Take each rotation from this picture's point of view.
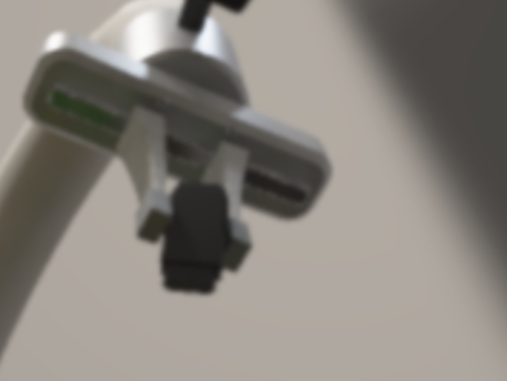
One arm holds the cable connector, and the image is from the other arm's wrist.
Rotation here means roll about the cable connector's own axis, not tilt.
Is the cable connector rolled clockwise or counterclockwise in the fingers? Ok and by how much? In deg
counterclockwise, 25.9 degrees

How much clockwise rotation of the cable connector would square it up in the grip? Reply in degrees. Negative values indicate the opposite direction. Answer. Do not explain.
25.9
